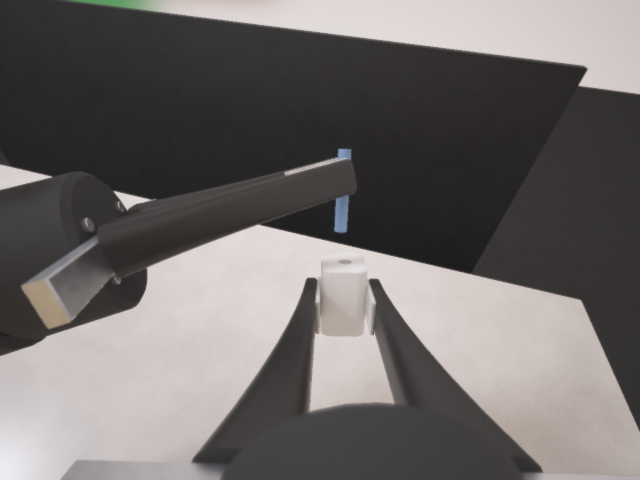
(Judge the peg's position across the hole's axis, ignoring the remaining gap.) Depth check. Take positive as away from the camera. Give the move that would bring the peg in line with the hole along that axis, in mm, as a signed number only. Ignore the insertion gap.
-7.3
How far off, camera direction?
7.3 mm too far from the camera.
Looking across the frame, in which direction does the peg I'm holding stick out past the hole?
To the left.
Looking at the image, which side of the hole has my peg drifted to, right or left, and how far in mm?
Left, 2.7 mm
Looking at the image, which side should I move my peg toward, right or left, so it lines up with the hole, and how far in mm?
Right, 2.7 mm
